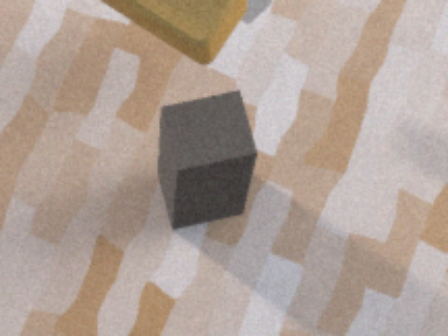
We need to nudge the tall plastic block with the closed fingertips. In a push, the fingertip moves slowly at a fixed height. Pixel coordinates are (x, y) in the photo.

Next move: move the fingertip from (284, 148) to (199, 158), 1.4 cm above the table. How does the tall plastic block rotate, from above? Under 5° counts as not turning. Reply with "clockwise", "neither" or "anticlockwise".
anticlockwise
